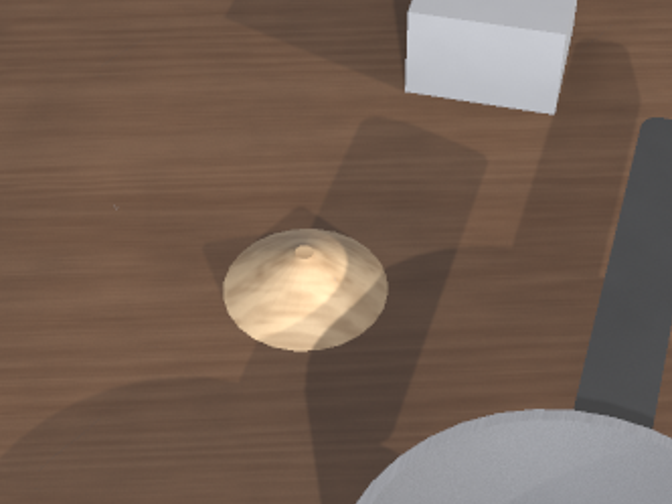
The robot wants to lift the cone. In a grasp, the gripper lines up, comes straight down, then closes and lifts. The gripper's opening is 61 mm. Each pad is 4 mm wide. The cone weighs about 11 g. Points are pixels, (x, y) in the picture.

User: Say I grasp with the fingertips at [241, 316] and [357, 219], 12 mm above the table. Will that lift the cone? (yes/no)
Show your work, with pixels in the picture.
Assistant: Way in: clear.
The fingers overlap it by 6 mm from their tips.
They meet a corner or a slope.
That's too steep for friction to hold.
Answer: no
